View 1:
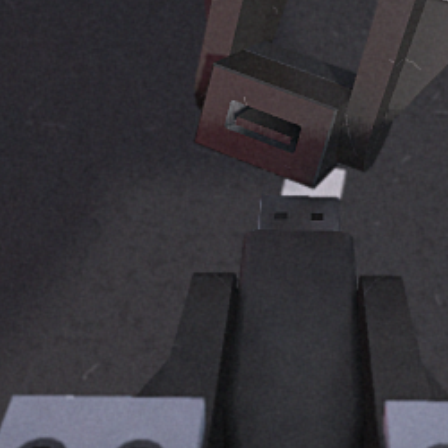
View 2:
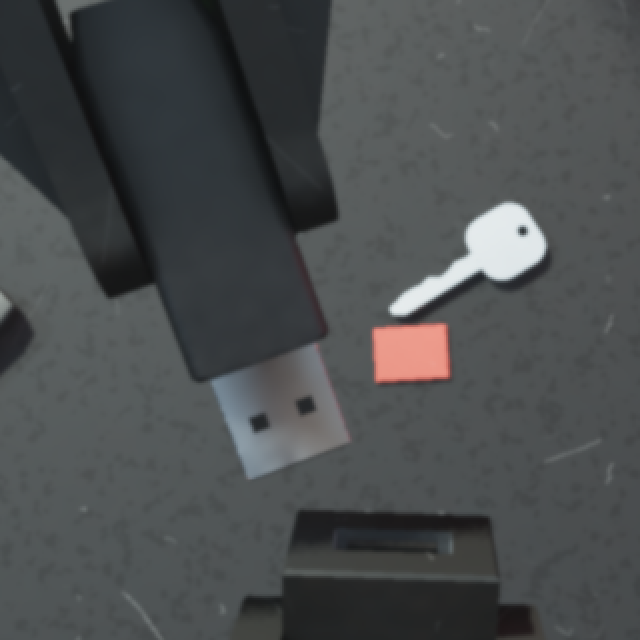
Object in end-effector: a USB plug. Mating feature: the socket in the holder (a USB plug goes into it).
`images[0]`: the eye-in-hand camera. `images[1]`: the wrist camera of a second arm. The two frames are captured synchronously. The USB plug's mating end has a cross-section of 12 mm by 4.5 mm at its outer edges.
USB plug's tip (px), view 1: (299, 206)
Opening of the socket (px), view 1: (262, 126)
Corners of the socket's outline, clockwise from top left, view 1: (231, 99), (302, 126), (294, 154), (224, 127)
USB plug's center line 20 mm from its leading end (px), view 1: (297, 291)
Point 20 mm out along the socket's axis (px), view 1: (210, 161)
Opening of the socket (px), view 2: (392, 541)
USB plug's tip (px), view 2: (299, 459)
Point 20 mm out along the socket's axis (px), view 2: (399, 360)
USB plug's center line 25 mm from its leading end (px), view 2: (219, 244)
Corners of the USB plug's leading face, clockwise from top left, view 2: (247, 474), (347, 436), (352, 443), (248, 482)
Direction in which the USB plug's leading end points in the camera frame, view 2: [0.32, 0.93, 0.15]
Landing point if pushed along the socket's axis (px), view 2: (299, 504)
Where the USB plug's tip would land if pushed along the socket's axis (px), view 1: (310, 195)
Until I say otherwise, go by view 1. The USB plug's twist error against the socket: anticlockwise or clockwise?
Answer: The twist error is anticlockwise.
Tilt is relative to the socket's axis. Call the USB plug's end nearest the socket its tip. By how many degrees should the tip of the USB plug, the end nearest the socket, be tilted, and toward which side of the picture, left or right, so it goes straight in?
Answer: 17.4° to the right
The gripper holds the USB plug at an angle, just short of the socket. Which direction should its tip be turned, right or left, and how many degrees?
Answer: Right, 17.4 degrees
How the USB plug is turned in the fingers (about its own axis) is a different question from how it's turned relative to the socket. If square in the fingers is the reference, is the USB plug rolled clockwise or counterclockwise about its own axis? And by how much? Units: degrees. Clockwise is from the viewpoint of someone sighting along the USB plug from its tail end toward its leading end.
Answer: 0.0 deg
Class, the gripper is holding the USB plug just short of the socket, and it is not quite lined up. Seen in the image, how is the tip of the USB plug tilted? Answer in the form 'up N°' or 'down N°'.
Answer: up 14.6°
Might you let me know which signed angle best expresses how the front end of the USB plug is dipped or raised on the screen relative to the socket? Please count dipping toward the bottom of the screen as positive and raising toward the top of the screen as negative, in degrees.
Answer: -14.6°
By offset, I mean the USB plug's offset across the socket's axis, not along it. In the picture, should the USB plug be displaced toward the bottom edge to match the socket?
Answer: No
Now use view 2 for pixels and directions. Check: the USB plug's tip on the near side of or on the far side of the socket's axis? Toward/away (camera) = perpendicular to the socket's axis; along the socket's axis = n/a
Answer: Far side
